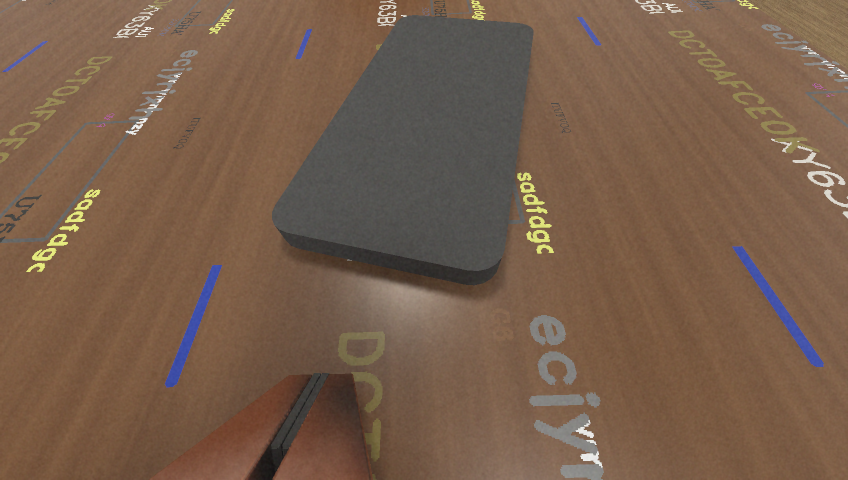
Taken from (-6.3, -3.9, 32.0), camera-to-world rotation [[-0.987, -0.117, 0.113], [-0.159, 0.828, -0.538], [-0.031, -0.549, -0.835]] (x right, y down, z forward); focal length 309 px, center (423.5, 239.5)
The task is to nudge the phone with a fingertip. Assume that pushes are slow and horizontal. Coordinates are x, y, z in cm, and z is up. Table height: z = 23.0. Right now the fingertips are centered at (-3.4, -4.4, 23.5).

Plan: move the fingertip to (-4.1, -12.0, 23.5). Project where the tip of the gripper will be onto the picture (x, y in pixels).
(407, 180)

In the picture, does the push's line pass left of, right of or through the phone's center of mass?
Through it

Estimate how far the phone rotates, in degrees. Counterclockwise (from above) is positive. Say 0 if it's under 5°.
0

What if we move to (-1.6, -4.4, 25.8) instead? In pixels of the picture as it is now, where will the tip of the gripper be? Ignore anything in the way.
(199, 366)

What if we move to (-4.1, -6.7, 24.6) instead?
(367, 300)
